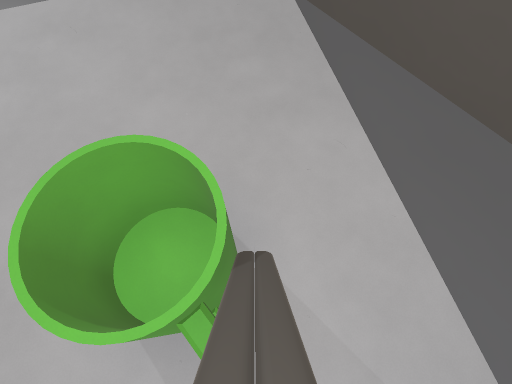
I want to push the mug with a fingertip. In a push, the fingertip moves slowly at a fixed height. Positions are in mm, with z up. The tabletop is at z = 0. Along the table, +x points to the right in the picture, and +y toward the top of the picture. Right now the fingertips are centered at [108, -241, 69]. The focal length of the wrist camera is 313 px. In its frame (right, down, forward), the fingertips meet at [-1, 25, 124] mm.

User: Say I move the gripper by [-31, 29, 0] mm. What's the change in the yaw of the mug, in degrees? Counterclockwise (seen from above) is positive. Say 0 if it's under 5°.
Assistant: 31

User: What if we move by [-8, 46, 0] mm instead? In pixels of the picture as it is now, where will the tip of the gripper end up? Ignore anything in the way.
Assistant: [237, 152]

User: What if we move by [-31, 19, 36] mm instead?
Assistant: [154, 172]

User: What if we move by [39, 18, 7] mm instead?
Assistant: [353, 206]

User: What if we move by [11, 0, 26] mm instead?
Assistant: [288, 240]

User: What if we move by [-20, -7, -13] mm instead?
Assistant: [207, 276]

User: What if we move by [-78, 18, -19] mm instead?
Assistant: [89, 225]

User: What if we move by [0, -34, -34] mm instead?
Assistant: [254, 343]
